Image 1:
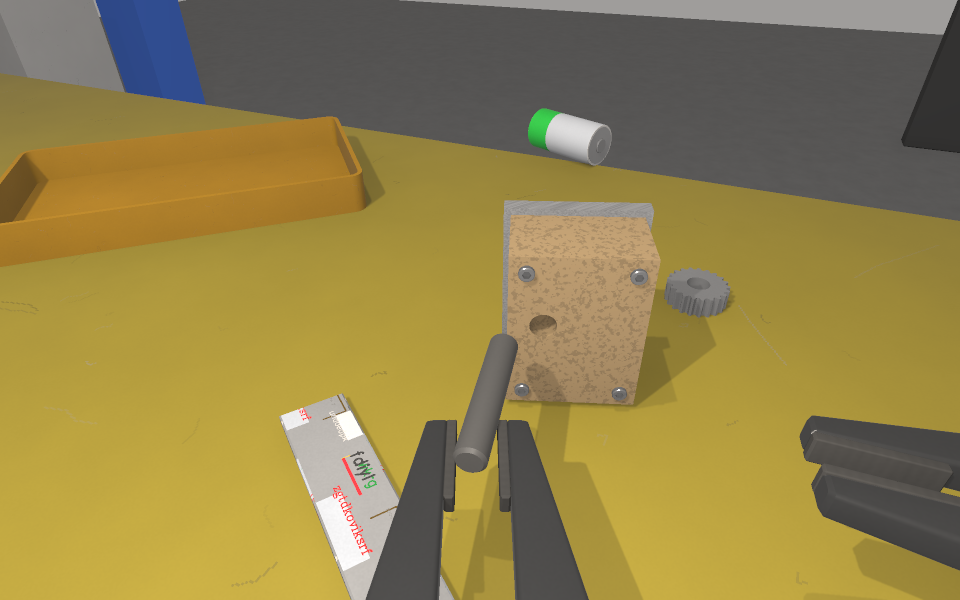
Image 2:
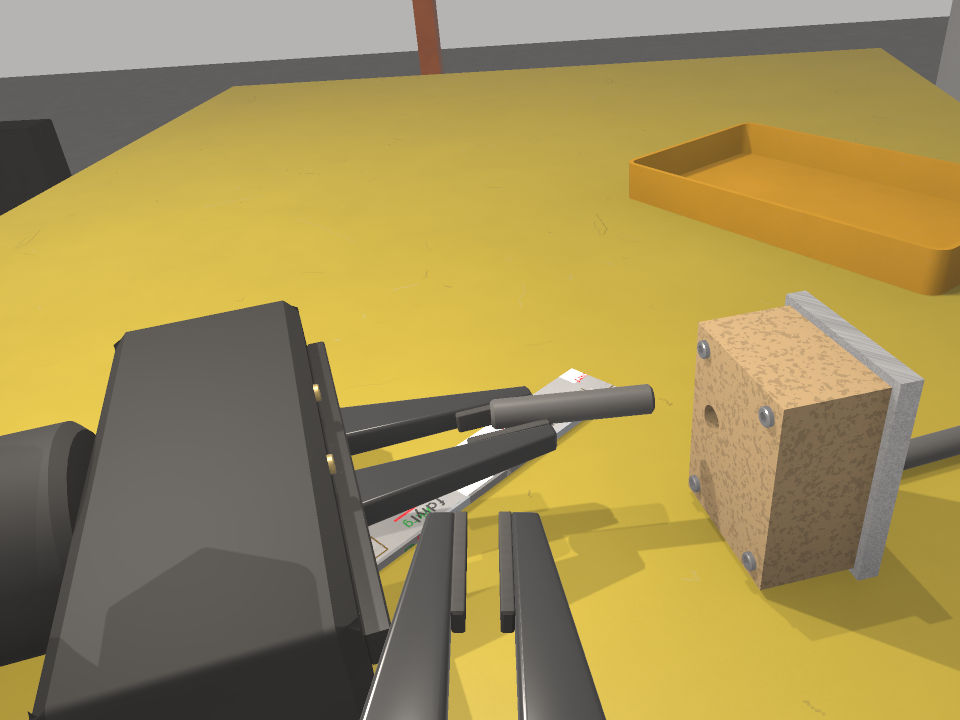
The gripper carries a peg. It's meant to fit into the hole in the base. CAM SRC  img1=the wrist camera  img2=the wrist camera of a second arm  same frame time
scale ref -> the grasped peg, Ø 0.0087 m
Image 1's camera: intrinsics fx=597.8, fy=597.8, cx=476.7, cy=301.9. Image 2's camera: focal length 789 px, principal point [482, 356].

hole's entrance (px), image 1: [543, 326]
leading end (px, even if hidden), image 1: [504, 343]
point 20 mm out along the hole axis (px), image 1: [544, 367]
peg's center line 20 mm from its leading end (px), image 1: [491, 388]
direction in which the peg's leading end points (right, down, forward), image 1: [0.22, -0.55, 0.80]
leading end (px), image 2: [652, 398]
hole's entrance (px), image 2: [711, 420]
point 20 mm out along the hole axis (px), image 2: [643, 434]
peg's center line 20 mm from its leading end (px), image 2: [583, 405]
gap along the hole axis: 0.0126 m
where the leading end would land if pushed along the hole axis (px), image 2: [693, 390]
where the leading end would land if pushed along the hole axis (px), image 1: [505, 318]

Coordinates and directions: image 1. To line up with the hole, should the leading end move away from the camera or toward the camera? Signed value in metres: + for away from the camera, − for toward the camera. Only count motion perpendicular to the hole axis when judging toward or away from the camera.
0.0029

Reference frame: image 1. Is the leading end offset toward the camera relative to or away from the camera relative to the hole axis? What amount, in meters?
toward, 0.0029 m

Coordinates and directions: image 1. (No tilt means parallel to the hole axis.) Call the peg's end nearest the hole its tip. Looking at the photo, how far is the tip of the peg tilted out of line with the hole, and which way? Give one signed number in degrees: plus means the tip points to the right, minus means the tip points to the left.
8.4°

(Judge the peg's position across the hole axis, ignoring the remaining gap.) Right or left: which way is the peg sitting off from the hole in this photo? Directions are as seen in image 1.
left

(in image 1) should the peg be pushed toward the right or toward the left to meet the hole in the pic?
toward the right
